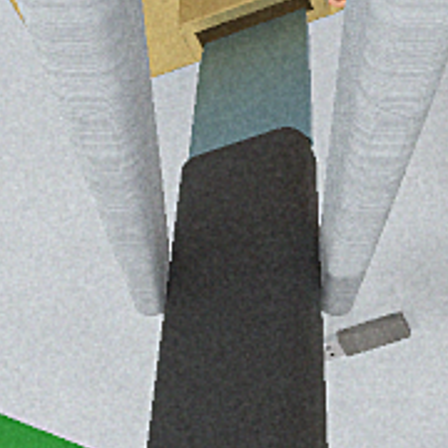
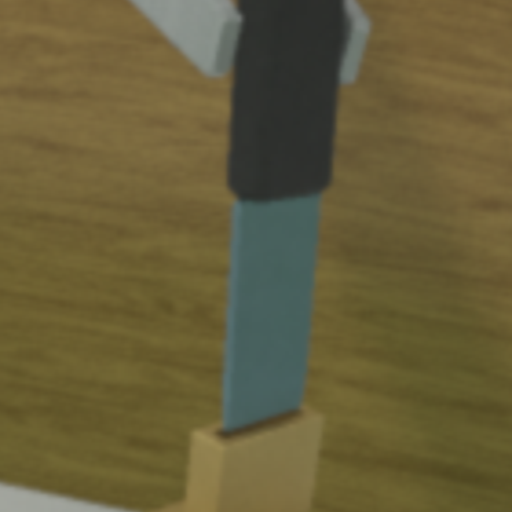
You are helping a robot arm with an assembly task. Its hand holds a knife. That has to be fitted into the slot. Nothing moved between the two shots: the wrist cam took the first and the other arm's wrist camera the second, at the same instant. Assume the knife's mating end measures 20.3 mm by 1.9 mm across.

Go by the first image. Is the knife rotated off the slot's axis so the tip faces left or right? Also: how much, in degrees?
2° right

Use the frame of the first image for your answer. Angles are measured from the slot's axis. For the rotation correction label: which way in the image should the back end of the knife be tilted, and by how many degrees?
Right, 2°

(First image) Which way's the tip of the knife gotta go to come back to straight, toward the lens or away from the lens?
Toward

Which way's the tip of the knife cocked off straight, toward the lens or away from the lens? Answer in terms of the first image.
Away

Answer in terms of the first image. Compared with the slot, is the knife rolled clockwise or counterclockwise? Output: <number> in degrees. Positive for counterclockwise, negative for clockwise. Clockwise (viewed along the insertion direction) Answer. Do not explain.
0

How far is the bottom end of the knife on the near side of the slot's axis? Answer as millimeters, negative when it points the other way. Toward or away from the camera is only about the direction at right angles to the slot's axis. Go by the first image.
-0.7

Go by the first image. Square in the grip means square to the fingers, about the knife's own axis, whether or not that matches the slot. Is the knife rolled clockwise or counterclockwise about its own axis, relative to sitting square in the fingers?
counterclockwise

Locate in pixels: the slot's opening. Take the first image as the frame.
(253, 21)

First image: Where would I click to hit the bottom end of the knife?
(254, 28)

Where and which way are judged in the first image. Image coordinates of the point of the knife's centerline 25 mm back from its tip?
(251, 99)

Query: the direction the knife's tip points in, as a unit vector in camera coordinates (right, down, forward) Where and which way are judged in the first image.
[0.03, -0.68, 0.73]

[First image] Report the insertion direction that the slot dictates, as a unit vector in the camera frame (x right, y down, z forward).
[0.00, -0.73, 0.68]

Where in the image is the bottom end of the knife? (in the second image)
(263, 417)

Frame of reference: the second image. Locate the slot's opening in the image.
(260, 422)

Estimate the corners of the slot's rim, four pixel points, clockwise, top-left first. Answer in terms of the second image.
(210, 431), (293, 405), (307, 413), (224, 439)

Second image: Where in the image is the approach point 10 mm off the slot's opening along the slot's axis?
(266, 374)

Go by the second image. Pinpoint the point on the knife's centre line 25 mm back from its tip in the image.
(272, 291)

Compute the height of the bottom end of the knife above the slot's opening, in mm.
1.3

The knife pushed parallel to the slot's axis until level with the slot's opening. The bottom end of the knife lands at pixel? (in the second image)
(262, 423)

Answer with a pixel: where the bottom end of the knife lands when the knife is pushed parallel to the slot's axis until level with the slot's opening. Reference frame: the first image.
(254, 24)
